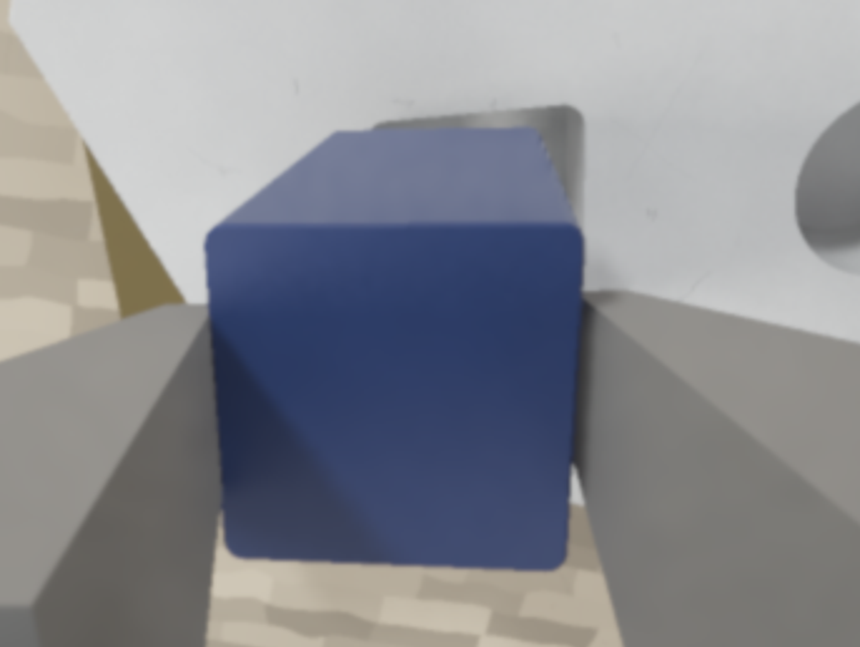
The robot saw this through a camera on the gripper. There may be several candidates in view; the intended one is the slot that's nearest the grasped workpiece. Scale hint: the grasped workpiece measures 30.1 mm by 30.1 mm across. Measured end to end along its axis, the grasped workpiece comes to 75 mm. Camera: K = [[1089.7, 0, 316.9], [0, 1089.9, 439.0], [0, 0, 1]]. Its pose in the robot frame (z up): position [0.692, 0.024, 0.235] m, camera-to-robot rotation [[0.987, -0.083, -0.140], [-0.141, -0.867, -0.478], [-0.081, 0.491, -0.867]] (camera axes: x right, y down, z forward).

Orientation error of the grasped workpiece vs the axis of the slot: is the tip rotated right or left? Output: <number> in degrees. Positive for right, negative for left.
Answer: +2
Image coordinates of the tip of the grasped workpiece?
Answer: [432, 235]
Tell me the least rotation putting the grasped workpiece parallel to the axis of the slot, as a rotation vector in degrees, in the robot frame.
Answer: [8, 2, 0]
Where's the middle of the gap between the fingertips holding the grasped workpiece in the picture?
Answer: [394, 364]
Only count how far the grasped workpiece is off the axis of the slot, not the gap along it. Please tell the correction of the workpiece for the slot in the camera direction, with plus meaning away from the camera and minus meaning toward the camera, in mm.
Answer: +3.3 mm
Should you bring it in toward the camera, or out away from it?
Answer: Out away from it
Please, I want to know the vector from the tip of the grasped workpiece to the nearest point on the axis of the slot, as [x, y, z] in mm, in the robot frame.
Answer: [7.0, -3.2, 0.0]
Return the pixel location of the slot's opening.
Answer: [477, 219]
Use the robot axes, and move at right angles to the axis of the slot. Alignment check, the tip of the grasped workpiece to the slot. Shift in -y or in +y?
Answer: -y
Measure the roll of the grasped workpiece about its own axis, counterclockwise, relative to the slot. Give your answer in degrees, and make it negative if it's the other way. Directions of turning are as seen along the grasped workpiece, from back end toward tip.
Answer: -4
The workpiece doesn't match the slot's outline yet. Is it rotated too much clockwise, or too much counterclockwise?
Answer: It's rotated too much clockwise.
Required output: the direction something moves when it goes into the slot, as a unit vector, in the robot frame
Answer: [0.00, 0.00, -1.00]
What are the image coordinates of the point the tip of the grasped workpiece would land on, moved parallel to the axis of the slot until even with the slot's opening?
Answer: [431, 204]
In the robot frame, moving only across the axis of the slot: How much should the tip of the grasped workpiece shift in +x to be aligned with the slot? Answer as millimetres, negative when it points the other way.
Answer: +7.0
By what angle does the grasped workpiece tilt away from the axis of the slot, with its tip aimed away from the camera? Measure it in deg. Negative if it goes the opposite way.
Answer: +8
